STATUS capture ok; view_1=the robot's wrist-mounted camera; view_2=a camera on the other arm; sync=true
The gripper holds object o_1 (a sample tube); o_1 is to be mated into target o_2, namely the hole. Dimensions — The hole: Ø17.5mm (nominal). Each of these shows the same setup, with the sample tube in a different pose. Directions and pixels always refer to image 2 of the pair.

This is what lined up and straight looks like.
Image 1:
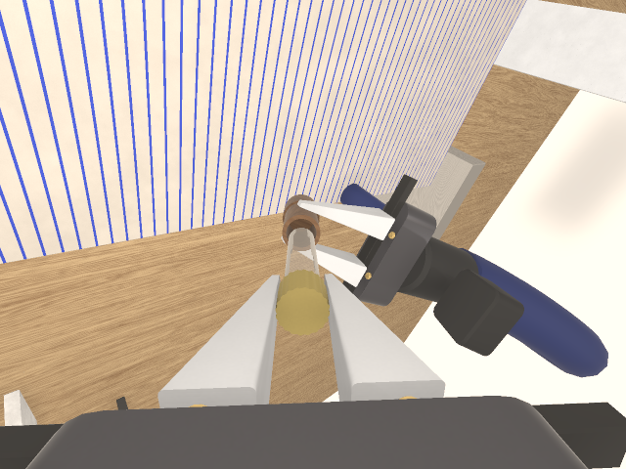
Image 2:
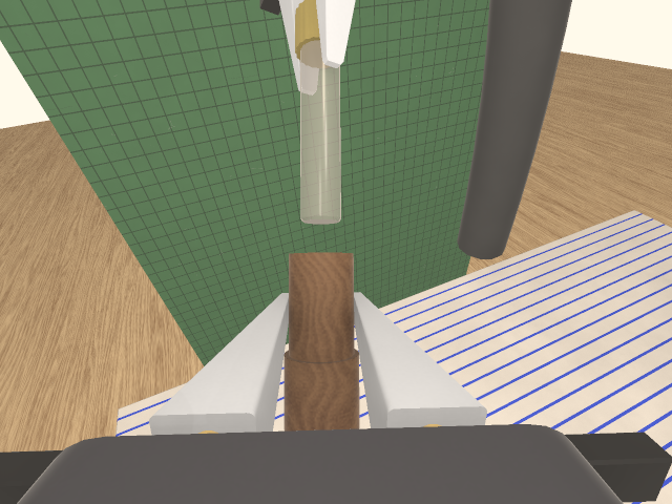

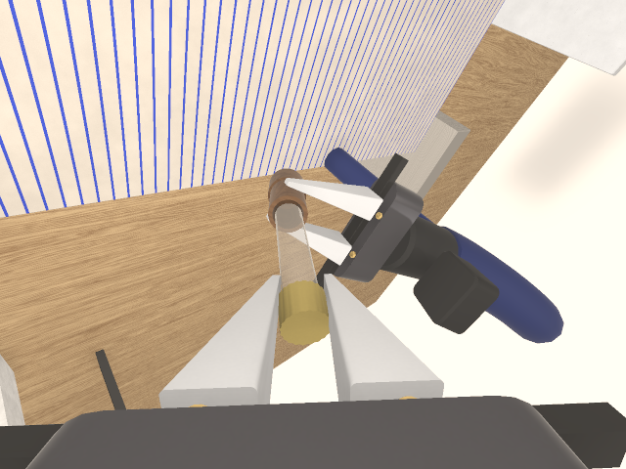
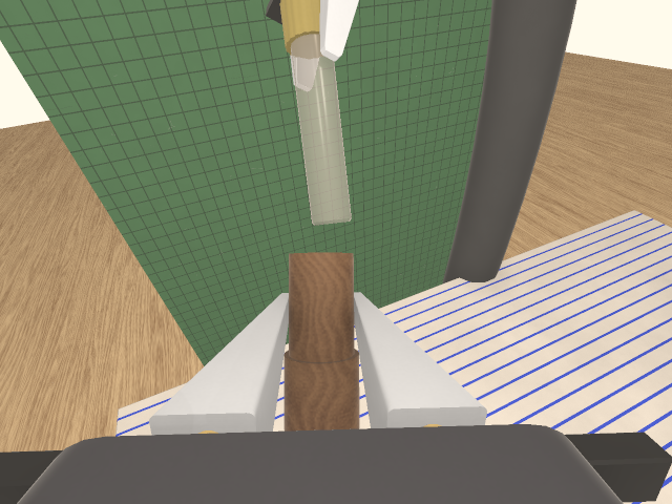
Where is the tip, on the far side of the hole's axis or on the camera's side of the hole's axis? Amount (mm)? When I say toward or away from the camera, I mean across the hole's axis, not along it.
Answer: 2.2 mm to the far side

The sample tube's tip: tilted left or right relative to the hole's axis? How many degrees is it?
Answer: 6° right

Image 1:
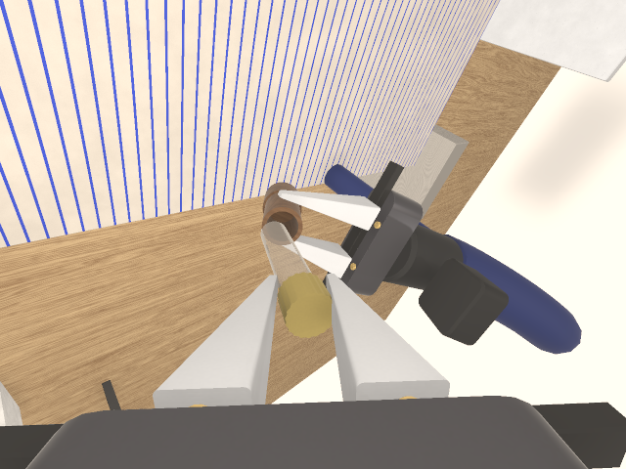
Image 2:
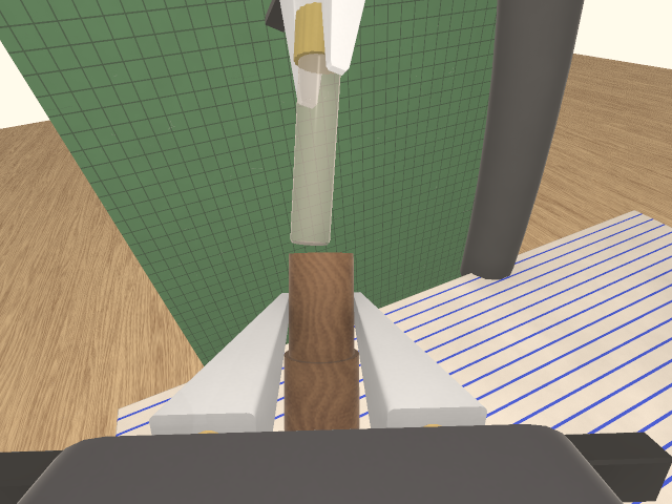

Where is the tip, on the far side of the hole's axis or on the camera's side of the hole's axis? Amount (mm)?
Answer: 3.4 mm to the far side

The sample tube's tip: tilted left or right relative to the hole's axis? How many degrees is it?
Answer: 4° left

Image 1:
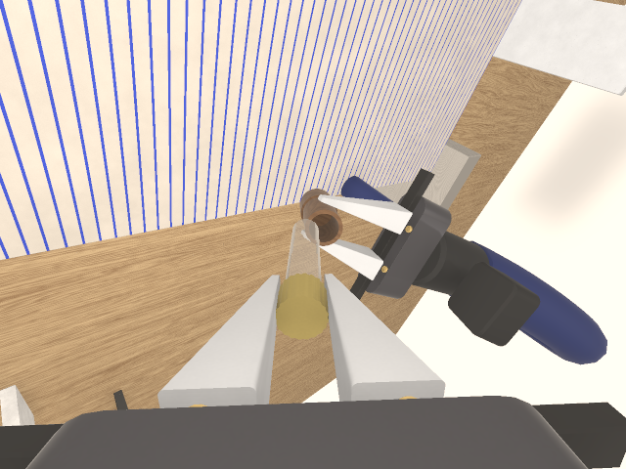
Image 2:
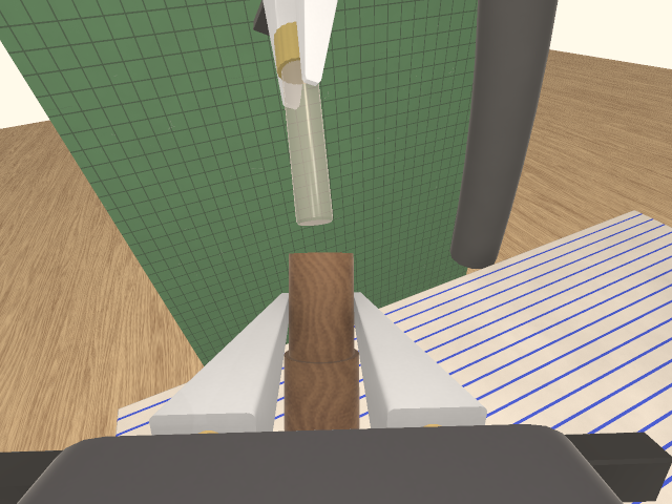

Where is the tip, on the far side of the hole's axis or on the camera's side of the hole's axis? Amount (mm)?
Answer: 11.3 mm to the far side

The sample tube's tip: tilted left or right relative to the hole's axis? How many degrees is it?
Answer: 6° right
